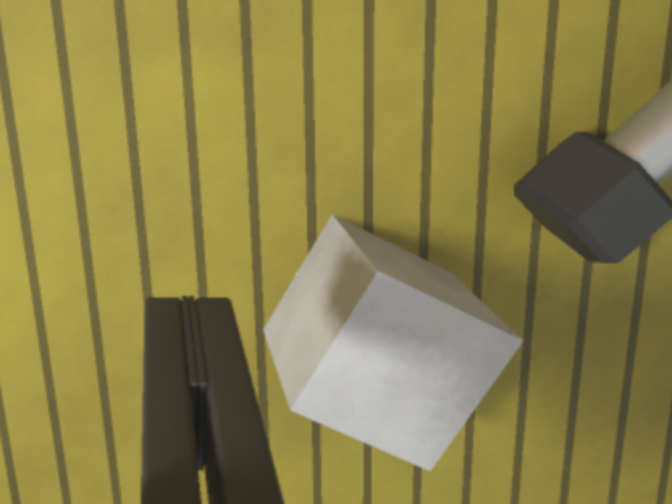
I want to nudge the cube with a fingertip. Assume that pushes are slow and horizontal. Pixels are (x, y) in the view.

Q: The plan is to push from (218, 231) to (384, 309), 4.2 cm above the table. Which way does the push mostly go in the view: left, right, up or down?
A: right

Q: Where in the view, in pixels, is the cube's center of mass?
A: (377, 334)

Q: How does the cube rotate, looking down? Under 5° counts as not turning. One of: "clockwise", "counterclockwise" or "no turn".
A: clockwise
